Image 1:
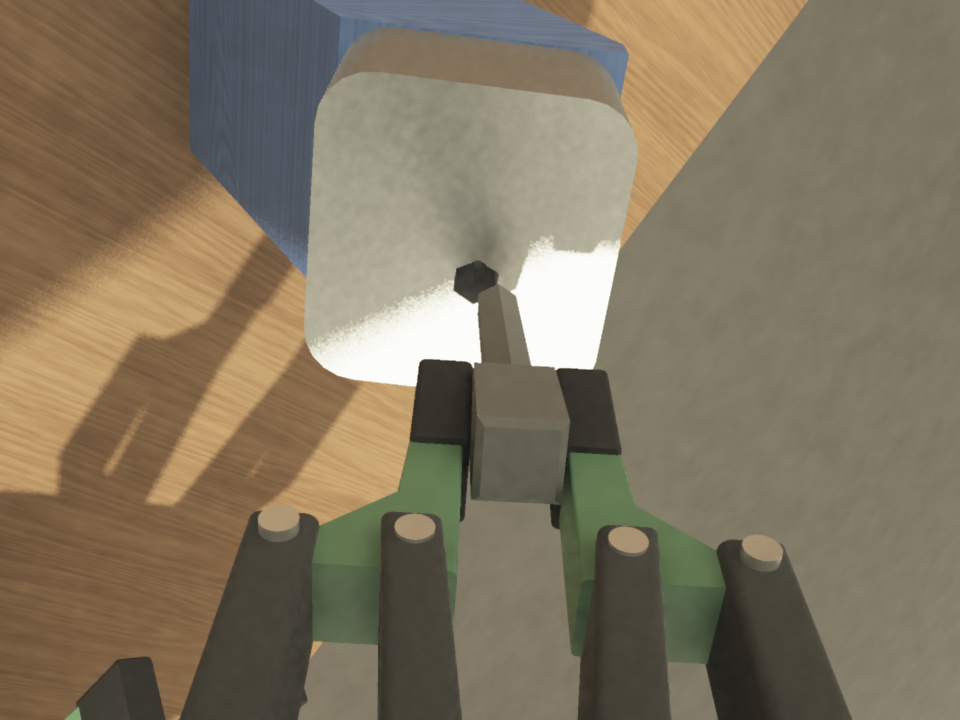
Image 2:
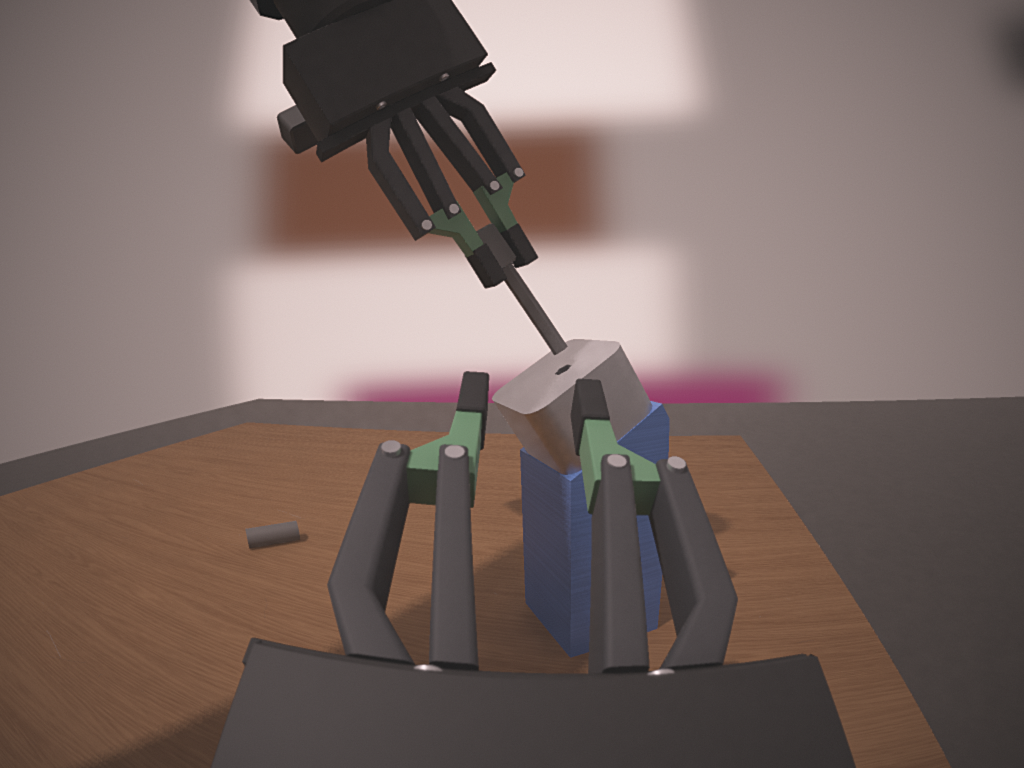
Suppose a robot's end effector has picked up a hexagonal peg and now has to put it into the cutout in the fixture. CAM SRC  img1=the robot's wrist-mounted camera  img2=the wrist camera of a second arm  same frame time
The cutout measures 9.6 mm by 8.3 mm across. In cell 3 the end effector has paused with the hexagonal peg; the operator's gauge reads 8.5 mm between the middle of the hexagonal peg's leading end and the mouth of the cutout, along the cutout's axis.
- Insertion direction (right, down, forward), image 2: [0.51, 0.81, 0.28]
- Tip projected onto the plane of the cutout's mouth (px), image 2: [569, 364]
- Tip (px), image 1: [496, 304]
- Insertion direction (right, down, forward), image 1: [0.01, -0.49, 0.87]
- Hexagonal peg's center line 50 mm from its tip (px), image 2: [504, 266]
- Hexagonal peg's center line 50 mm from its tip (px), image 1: [510, 401]

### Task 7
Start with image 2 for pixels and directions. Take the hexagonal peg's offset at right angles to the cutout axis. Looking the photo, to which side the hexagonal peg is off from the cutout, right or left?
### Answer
Right

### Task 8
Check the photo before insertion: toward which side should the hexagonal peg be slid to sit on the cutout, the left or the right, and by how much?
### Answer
The left, 3.9 mm
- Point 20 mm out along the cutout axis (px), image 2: [543, 336]

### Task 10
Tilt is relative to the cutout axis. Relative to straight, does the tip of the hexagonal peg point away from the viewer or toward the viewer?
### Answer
toward

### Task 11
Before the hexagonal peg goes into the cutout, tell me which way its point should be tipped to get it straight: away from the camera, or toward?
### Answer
Away
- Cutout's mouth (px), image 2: [563, 369]
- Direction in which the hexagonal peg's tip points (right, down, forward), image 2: [0.56, 0.82, 0.10]
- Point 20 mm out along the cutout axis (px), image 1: [474, 330]
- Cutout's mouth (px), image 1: [475, 282]

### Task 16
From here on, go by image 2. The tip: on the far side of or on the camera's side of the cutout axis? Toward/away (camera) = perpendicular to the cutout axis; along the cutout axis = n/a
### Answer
Far side
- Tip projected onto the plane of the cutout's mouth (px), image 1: [496, 285]

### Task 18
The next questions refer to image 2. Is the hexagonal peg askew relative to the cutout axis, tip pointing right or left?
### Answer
Right
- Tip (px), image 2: [561, 350]

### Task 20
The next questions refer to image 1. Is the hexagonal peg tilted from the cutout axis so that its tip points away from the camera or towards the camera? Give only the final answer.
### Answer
Away

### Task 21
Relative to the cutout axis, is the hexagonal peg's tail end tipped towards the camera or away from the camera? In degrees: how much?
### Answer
Towards, 10 deg
